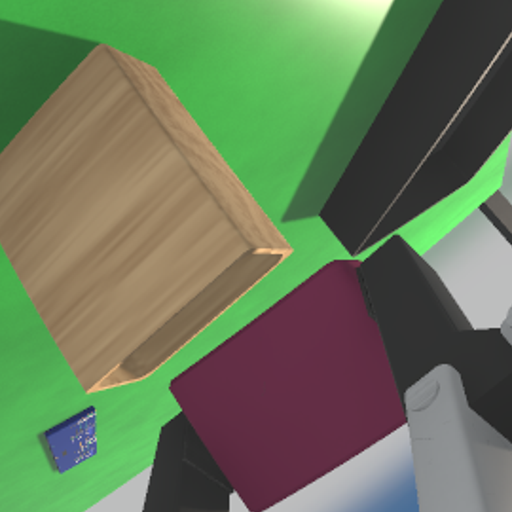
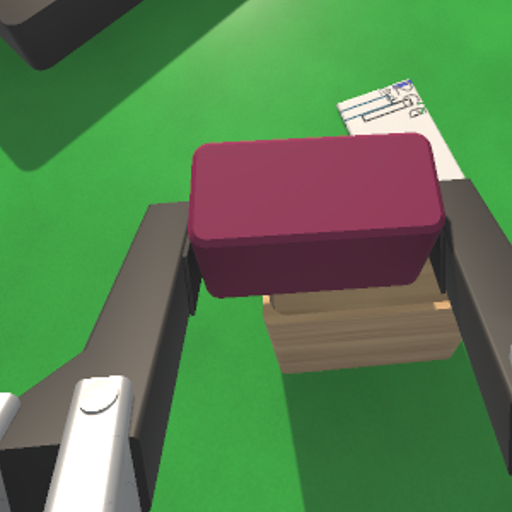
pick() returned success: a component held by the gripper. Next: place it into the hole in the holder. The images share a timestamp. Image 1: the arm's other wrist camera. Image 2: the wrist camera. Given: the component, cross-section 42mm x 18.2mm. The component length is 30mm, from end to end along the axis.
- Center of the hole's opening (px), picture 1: (189,323)
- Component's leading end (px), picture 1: (262,322)
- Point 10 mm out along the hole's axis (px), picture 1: (218,364)
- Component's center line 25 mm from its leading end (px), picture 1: (338,432)
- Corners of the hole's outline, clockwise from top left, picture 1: (91,390), (246,253), (288,253), (146,376)
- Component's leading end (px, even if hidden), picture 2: (311,245)
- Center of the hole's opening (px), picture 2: (370,257)
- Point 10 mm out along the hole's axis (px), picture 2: (372,241)
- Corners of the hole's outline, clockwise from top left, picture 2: (267,220), (461,204), (482,298), (269,317)
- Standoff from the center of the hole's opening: 9.1 mm
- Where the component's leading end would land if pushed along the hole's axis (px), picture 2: (312,260)
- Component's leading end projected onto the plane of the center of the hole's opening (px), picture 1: (234,284)
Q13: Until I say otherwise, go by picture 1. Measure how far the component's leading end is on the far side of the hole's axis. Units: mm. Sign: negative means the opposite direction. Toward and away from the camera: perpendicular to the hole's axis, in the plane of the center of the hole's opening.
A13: -4.7
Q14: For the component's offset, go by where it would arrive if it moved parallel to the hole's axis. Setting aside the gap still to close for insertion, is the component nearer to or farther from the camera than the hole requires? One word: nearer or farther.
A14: nearer
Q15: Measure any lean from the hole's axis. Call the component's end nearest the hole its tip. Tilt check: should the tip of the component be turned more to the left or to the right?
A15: left
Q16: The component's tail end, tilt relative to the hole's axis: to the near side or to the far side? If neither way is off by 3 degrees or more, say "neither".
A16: neither
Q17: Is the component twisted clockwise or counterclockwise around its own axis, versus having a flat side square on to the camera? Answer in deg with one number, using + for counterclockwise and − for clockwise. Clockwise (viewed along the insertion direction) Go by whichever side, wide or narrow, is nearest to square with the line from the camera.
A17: 22
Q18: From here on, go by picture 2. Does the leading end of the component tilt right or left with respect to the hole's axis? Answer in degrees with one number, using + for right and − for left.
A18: -3
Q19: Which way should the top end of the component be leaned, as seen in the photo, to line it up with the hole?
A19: Left
